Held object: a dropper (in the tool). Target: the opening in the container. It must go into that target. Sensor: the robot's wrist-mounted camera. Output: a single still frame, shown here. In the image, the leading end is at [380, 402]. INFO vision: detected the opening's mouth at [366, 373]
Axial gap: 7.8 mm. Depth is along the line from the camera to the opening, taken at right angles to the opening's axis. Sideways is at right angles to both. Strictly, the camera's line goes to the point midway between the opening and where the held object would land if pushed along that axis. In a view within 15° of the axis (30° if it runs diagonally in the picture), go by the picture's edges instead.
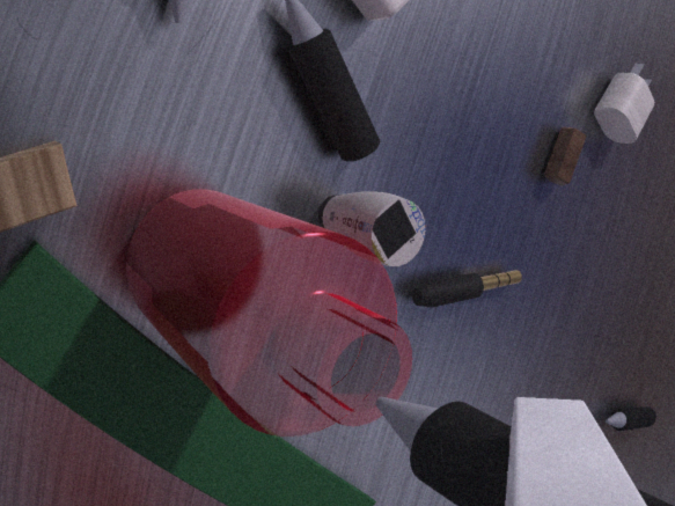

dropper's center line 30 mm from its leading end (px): [491, 470]
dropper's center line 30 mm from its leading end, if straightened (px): [491, 470]

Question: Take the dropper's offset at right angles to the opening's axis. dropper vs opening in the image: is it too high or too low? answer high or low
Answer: low

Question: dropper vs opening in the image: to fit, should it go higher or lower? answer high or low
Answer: high

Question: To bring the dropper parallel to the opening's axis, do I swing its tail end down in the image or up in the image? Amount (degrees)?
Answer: 0°
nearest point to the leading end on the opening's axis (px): [389, 387]
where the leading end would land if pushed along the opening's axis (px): [357, 387]
